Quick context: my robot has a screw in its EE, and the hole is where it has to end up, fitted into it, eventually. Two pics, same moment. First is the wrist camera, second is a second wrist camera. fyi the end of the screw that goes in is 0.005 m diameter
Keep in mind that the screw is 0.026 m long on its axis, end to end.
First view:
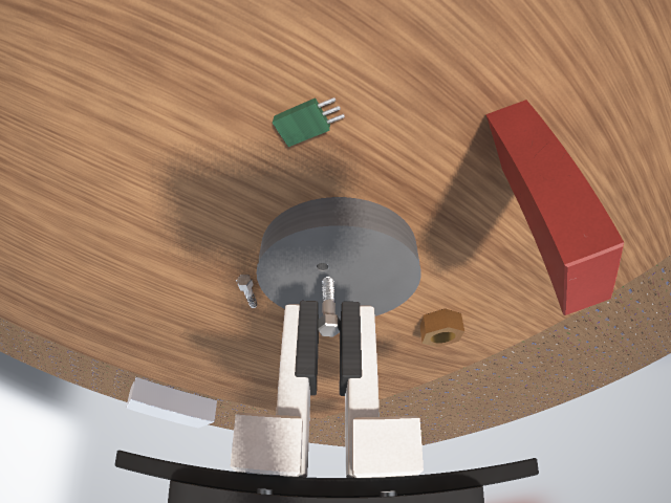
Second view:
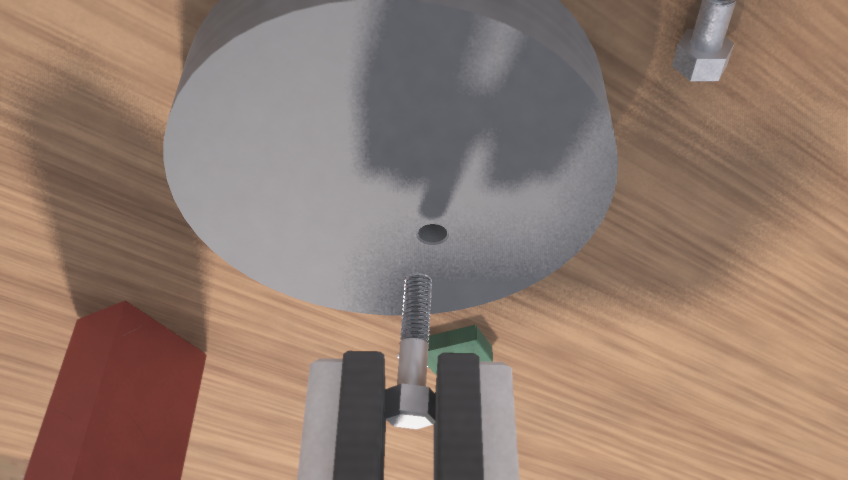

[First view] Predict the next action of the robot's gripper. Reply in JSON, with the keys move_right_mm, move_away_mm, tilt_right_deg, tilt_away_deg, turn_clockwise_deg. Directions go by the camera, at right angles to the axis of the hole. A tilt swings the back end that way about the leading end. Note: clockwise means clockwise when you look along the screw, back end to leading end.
{"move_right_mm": -2.4, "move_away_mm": 2.1, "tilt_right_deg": -2, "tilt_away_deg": 9, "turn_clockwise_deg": 0}

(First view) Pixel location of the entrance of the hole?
x=322, y=267

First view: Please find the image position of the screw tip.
x=327, y=280

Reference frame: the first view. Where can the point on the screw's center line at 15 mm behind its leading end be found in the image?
x=328, y=308

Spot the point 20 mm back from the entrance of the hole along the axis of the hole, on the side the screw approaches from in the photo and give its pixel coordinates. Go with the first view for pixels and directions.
x=321, y=306

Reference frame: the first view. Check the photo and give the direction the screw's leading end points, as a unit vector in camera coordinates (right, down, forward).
[-0.04, -0.66, 0.75]

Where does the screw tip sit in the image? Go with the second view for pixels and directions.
x=418, y=279

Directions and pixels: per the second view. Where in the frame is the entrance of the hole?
x=432, y=234

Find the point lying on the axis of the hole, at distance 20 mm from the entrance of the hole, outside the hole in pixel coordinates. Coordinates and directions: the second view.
x=432, y=327

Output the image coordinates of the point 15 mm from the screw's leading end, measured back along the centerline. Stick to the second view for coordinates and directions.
x=413, y=358

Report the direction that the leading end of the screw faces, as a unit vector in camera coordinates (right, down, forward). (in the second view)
[0.06, -0.87, 0.50]

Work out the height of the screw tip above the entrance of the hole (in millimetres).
8.6

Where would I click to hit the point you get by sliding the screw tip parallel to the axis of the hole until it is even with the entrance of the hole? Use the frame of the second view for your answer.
x=419, y=241

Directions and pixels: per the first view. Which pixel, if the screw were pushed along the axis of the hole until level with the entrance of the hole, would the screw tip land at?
x=328, y=264

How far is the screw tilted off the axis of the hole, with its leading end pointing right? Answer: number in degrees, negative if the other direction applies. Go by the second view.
3

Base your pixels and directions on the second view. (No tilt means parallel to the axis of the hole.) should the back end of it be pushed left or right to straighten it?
right

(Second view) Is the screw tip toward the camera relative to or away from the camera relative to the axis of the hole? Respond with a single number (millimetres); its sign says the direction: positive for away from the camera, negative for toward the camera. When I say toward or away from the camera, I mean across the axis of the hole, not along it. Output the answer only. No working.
2.0

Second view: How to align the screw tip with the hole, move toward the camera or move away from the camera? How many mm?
2.0 mm toward
